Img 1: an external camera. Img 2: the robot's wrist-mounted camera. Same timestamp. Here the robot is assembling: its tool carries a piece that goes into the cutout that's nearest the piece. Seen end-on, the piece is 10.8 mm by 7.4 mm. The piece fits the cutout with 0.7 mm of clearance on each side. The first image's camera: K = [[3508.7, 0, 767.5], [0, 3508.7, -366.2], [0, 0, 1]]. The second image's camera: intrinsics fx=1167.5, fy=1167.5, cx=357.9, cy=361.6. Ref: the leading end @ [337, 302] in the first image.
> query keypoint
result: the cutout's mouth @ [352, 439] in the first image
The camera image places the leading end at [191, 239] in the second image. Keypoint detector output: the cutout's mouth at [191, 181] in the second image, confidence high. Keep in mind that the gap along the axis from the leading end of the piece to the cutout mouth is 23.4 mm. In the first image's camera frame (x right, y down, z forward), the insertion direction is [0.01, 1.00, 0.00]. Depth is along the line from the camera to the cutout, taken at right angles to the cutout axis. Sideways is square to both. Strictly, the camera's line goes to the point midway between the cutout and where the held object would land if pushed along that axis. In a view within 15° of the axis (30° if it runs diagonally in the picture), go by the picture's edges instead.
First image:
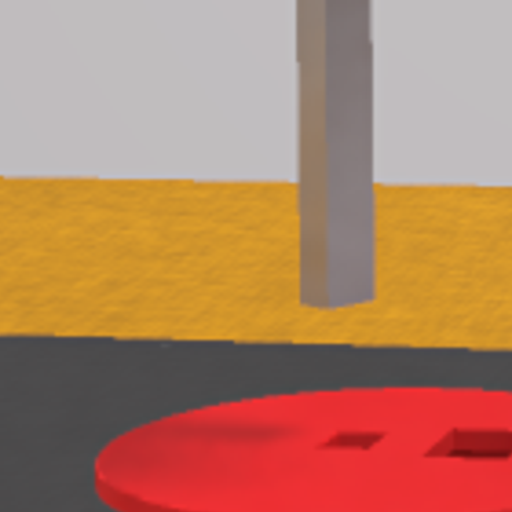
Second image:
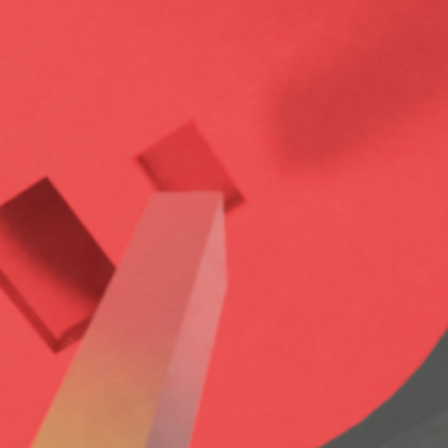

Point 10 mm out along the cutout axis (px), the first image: [352, 381]
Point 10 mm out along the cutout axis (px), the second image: [180, 205]
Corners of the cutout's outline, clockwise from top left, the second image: [134, 159], [191, 123], [246, 202], [190, 236]
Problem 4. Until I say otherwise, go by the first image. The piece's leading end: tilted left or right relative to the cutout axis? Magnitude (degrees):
0.3 degrees right
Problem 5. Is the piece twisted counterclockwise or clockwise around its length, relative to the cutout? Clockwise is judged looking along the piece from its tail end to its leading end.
Clockwise
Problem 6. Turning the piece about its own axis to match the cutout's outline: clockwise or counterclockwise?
Counterclockwise
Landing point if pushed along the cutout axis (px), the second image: [214, 177]
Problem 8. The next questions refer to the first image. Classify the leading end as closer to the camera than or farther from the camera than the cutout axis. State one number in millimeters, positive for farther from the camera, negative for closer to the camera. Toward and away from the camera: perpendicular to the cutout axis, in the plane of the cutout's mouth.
1.9
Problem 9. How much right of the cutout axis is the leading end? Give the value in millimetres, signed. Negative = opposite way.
-2.4
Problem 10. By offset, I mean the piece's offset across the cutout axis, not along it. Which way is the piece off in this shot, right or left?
It's off to the left.
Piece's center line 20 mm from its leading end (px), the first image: [336, 187]
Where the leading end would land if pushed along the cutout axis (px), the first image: [338, 437]
